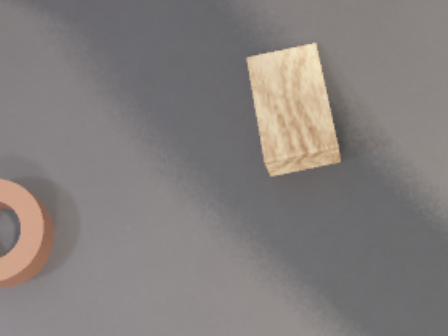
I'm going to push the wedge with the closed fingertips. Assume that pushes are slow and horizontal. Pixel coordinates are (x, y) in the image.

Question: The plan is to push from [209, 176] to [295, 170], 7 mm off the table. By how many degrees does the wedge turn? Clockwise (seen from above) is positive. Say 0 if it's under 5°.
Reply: -34

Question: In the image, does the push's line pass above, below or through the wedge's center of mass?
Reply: Below it

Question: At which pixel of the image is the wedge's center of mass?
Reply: [295, 120]

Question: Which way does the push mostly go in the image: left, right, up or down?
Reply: right
